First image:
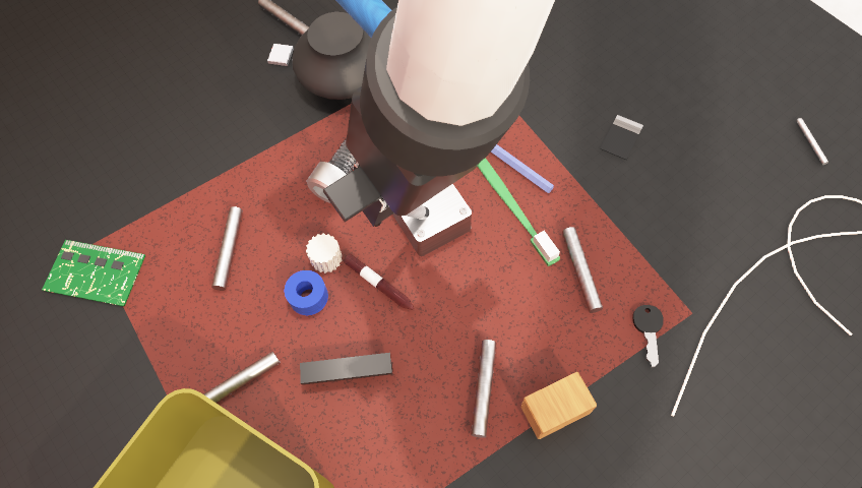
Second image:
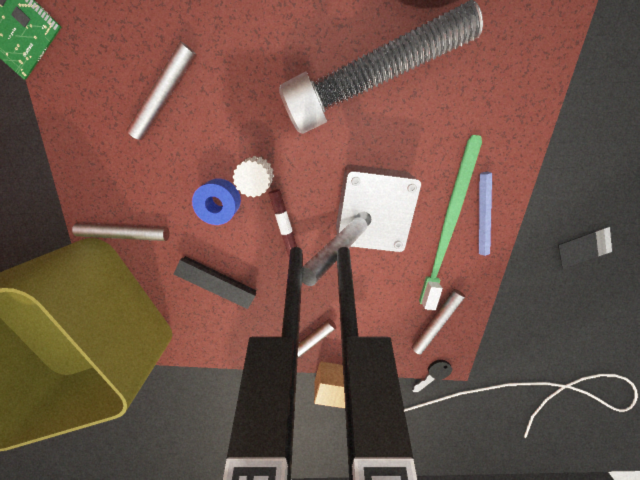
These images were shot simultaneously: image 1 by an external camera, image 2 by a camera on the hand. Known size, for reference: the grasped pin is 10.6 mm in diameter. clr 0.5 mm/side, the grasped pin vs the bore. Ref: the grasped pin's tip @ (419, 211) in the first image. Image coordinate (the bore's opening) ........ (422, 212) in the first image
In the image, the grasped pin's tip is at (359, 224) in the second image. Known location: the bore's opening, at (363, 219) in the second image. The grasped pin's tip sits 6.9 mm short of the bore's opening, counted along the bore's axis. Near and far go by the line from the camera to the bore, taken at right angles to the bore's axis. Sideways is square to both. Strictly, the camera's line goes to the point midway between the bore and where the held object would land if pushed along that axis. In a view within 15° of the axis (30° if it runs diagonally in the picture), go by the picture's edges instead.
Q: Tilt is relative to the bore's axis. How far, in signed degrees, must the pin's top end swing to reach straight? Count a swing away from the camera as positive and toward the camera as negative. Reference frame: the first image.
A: +20°
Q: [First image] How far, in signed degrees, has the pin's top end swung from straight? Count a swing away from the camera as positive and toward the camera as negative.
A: -20°
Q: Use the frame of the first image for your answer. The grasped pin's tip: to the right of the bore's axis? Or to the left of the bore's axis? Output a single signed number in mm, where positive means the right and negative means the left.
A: -2.0
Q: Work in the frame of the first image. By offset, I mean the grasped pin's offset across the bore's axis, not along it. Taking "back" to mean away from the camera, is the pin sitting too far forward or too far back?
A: too far forward
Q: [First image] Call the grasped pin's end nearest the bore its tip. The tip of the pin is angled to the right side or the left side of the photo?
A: It is angled to the right side.
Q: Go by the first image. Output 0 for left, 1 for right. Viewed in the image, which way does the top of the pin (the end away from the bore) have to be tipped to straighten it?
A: 1
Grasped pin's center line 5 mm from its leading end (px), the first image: (416, 210)
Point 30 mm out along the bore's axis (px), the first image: (420, 193)
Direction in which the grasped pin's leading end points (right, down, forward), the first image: [0.36, 0.05, 0.93]
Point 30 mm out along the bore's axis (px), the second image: (369, 237)
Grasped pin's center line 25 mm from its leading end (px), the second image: (343, 240)
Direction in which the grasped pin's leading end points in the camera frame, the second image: [0.48, -0.42, 0.77]
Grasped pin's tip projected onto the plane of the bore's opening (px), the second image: (358, 221)
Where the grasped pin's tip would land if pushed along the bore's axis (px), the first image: (419, 215)
